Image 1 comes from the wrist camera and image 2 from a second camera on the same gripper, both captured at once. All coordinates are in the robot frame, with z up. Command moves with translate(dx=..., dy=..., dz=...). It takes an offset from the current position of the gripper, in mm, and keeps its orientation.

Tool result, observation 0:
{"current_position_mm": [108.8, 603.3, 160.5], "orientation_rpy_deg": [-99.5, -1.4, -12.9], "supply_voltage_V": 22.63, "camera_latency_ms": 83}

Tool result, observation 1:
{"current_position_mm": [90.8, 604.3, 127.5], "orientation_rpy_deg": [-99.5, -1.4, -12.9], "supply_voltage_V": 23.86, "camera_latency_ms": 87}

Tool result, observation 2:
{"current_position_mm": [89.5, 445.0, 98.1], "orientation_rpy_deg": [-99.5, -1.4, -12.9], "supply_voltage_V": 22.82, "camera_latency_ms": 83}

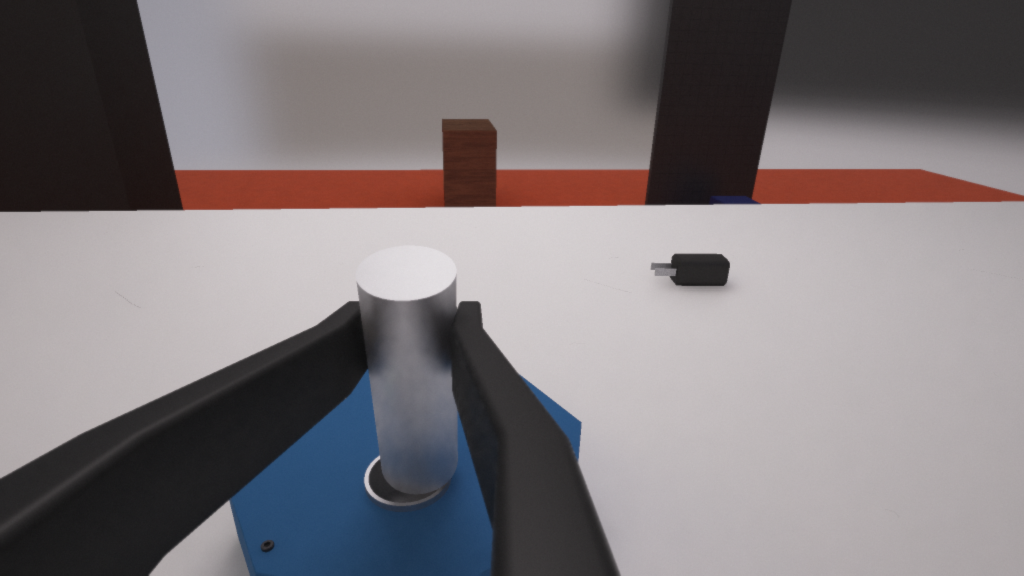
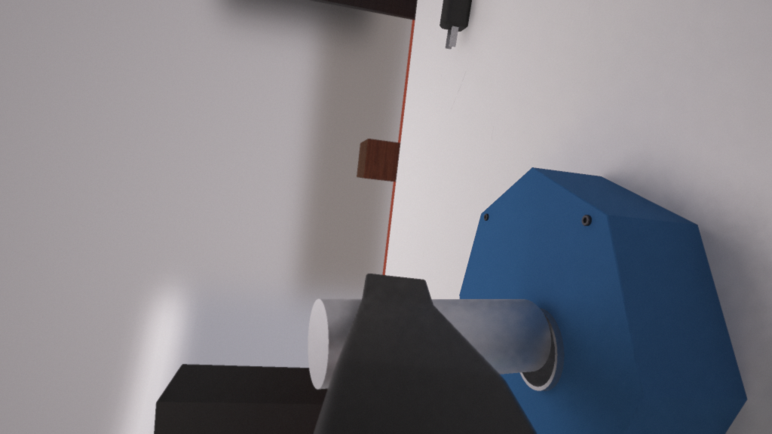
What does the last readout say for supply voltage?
22.82 V
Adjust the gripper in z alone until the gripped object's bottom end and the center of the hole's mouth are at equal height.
translate(dx=0.0, dy=0.0, dz=-3.0)
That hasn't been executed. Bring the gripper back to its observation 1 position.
translate(dx=1.3, dy=159.3, dz=29.4)
